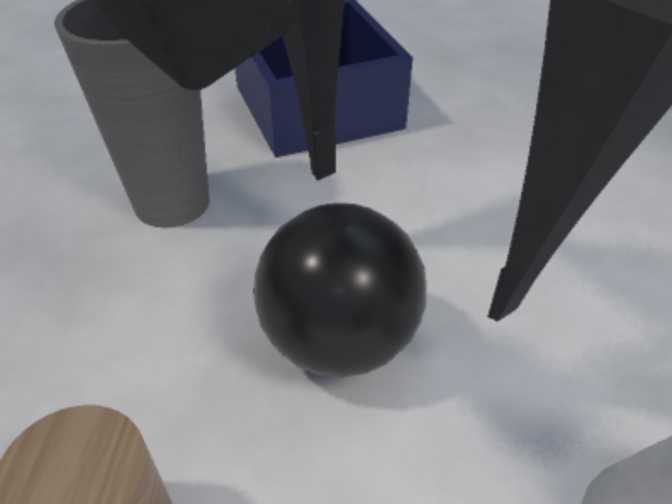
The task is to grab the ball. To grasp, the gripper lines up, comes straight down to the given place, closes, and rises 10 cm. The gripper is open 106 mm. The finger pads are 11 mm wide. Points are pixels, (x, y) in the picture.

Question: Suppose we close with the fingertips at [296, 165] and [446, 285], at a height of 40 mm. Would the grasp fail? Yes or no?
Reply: Yes
